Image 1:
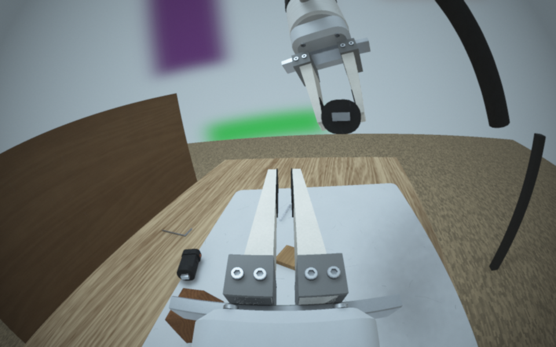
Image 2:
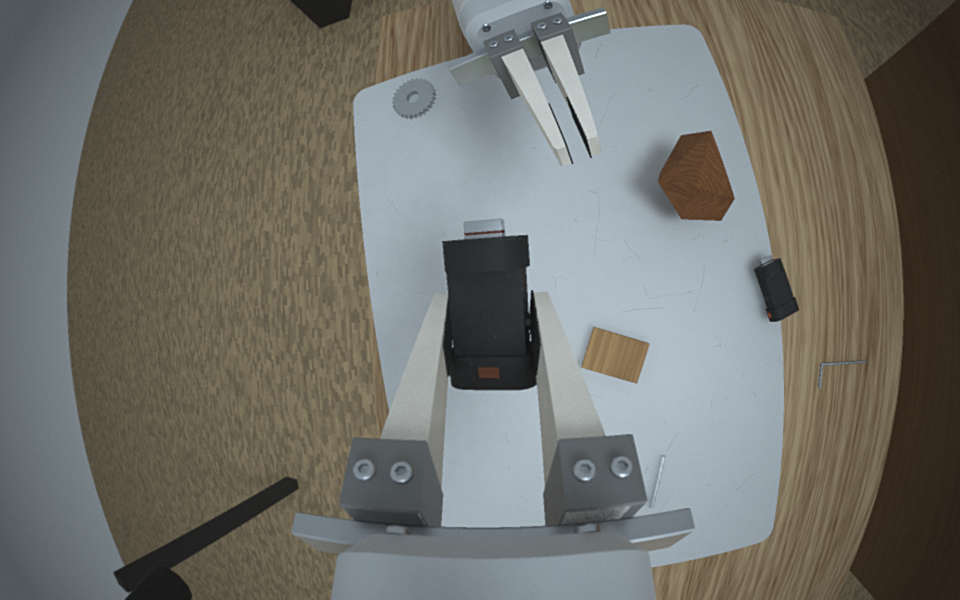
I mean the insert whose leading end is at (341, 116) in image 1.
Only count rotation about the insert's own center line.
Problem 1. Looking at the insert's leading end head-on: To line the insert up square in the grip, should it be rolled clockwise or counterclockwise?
Counterclockwise
